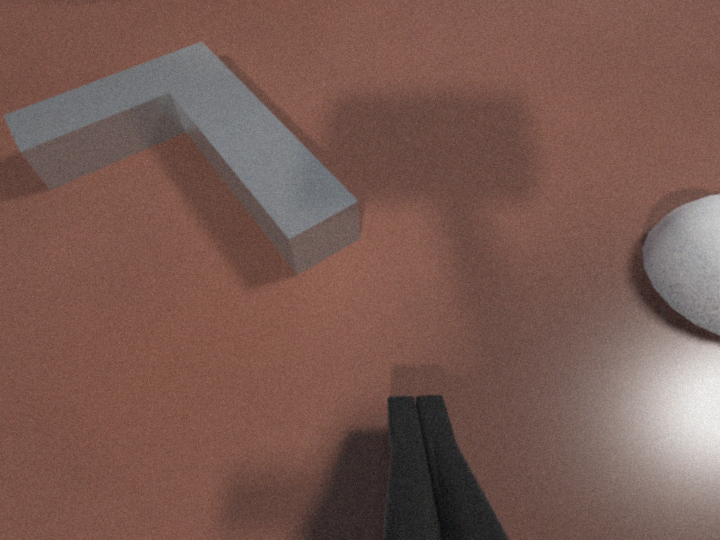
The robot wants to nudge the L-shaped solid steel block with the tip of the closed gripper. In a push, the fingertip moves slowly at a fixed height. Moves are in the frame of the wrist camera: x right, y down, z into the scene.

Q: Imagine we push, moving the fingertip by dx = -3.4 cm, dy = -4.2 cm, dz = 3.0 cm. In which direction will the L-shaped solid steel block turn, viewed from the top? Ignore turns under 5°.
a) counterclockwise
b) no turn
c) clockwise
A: b

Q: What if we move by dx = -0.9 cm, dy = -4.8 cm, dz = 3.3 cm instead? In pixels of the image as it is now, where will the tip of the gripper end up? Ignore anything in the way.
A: (371, 206)

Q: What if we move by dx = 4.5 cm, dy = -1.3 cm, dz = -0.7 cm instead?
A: (642, 357)

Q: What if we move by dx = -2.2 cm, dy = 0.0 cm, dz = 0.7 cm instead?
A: (316, 403)
